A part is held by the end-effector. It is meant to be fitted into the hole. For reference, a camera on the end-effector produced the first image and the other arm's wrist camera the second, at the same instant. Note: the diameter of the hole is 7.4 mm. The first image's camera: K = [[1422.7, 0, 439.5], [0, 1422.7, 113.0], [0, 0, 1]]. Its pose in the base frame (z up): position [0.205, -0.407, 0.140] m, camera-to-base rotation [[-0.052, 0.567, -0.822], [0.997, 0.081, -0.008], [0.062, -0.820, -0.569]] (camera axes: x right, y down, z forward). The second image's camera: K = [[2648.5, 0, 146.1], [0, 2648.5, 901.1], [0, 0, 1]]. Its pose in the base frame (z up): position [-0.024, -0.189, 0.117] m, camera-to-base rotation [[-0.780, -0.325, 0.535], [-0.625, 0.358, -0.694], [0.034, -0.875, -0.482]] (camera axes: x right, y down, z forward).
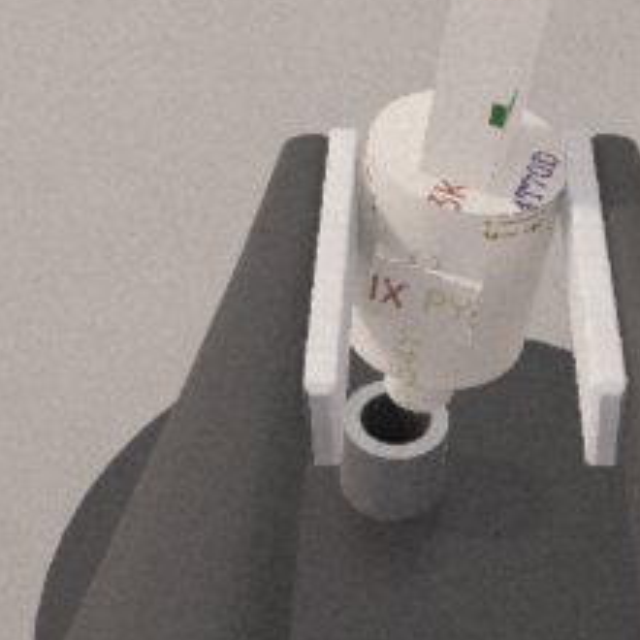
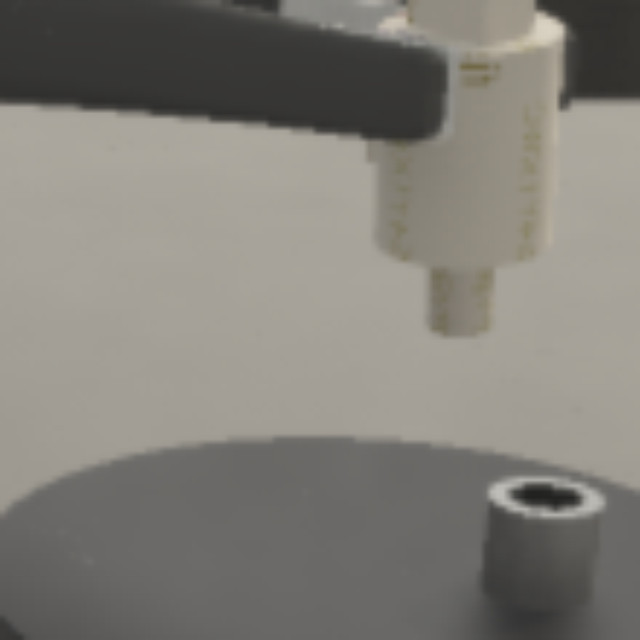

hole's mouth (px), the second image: [546, 496]
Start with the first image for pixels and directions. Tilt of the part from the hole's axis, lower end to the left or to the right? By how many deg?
6 deg left
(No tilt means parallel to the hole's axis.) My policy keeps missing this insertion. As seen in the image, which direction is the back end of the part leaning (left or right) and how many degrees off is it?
Right, 6 degrees
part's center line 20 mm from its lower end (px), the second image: [466, 122]
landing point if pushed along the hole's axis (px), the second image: [445, 477]
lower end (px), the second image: [459, 326]
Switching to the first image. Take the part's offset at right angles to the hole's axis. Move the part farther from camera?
Yes
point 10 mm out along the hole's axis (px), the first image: [400, 350]
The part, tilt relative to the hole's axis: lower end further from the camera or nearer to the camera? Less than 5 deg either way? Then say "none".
none
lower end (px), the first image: [418, 387]
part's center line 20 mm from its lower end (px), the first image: [453, 226]
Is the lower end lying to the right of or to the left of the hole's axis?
right
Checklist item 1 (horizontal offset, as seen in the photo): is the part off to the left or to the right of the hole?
Right
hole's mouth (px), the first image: [395, 417]
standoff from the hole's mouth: 15.5 mm
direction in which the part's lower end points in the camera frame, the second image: [0.03, 0.84, 0.55]
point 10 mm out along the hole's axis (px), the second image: [557, 399]
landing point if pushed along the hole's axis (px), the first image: [410, 496]
